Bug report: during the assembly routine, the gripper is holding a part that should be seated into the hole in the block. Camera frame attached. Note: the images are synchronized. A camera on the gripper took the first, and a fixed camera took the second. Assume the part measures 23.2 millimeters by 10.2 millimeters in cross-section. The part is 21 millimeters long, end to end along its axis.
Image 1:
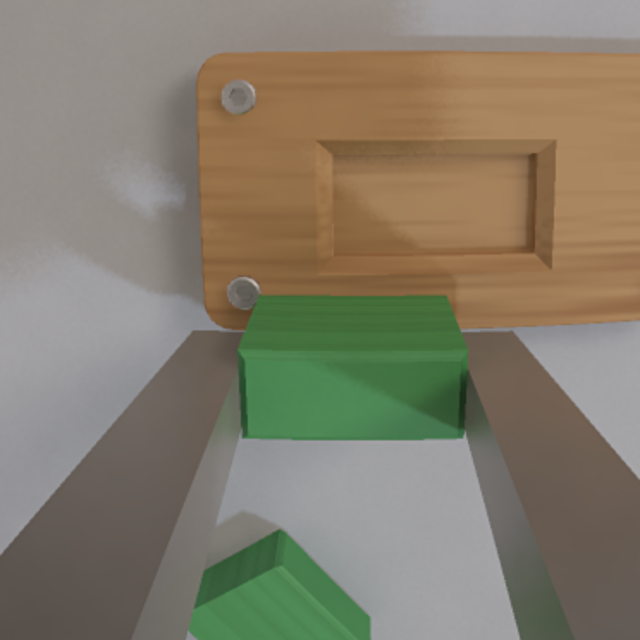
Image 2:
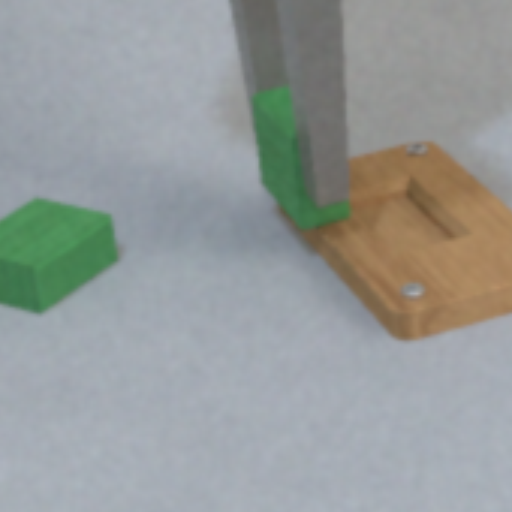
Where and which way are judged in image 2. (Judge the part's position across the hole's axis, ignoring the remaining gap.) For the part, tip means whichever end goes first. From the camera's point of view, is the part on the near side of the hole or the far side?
The far side.

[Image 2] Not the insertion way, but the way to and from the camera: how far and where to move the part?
4.9 mm closer to the camera

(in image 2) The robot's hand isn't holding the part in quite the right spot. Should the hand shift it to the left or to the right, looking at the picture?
It should shift it to the right.
